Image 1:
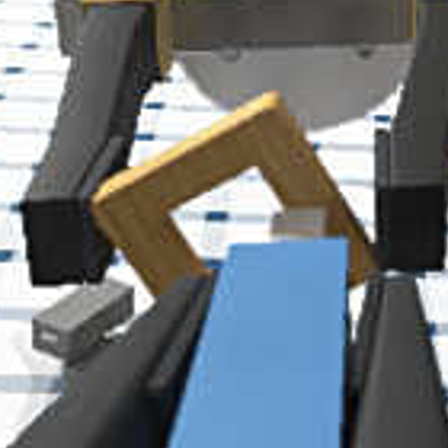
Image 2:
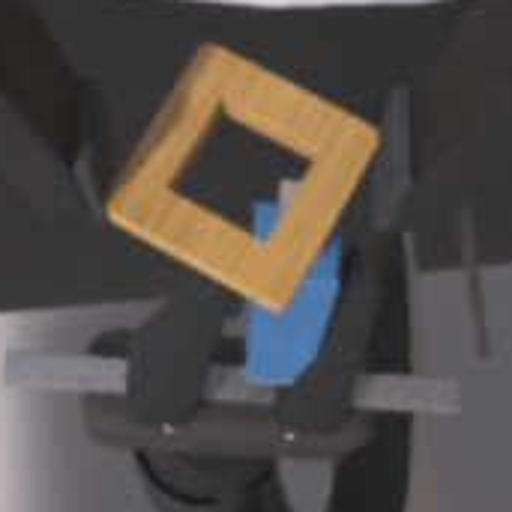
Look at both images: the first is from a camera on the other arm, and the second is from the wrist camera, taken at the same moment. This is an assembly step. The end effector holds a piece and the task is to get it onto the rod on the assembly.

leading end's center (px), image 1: (235, 241)
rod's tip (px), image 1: (300, 232)
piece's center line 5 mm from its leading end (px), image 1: (239, 226)
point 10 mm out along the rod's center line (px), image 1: (304, 206)
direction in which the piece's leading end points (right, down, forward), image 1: [0.03, 0.28, -0.96]
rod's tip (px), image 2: (304, 203)
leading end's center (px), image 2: (243, 182)
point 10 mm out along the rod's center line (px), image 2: (308, 179)
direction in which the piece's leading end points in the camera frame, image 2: [0.10, 0.24, 0.96]
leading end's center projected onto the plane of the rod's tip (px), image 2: (243, 188)
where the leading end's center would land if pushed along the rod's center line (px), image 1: (233, 249)

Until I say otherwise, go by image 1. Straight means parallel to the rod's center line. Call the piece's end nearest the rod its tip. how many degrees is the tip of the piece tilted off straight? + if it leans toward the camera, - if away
-4°

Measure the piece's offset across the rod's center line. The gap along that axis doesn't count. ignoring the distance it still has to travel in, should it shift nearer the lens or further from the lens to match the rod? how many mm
nearer the lens, 4 mm

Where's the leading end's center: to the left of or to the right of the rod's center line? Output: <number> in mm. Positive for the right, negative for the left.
-9

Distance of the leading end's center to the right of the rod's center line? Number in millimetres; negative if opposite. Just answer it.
-9

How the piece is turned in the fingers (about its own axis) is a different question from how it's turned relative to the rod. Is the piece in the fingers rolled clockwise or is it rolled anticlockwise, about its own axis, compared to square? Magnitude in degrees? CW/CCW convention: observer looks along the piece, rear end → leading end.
clockwise, 28°

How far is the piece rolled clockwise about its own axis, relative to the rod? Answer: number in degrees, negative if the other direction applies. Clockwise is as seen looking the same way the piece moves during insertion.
28

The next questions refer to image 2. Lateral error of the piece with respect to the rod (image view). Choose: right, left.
Left
